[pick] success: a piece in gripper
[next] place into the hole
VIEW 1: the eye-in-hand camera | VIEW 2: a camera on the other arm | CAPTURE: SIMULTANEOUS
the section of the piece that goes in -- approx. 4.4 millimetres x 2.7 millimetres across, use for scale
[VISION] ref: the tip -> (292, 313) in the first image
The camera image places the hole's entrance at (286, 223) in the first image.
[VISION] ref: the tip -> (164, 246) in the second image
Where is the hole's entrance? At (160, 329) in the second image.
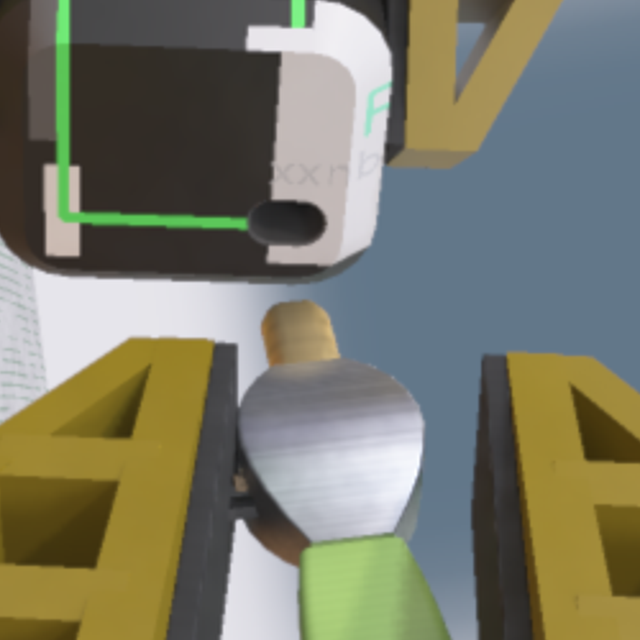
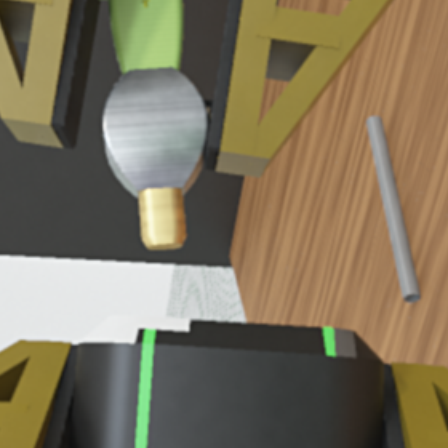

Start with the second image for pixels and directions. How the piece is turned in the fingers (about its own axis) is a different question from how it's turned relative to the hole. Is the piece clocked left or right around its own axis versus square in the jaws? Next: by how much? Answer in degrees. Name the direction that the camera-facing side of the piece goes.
Left, 1°

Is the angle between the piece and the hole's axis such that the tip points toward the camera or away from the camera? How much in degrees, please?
Toward, 6°

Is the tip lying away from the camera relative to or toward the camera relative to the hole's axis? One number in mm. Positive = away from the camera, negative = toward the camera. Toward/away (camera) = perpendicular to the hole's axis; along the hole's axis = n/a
1

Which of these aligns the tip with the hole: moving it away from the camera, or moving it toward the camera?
Toward

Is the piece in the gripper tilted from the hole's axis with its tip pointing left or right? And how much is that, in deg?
Right, 8°

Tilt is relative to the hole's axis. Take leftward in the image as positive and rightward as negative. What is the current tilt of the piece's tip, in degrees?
-8°
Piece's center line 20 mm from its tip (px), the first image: (356, 571)
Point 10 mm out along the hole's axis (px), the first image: (291, 316)
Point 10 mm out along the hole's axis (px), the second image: (167, 227)
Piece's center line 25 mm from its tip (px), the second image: (146, 20)
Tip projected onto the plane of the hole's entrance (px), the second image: (159, 330)
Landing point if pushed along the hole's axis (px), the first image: (288, 236)
